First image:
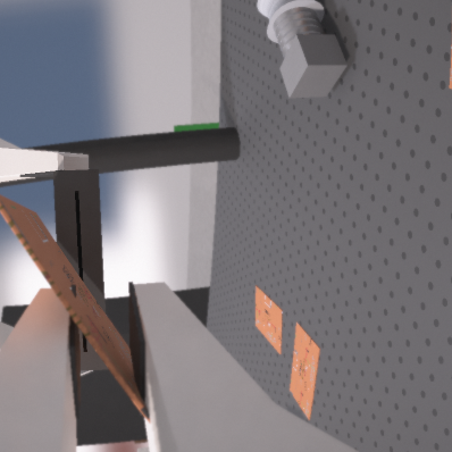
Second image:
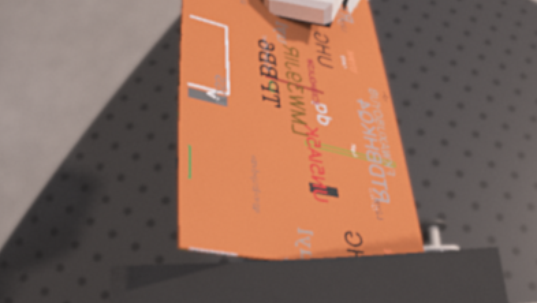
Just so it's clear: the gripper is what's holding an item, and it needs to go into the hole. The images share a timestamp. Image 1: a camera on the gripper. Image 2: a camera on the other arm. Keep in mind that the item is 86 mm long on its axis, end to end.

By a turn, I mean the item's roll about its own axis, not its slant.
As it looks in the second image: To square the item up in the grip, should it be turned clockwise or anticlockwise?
anticlockwise
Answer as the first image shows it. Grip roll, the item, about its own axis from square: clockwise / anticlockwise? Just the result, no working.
anticlockwise
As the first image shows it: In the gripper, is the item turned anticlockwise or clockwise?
anticlockwise
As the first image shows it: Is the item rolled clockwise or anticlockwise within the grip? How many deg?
anticlockwise, 31°
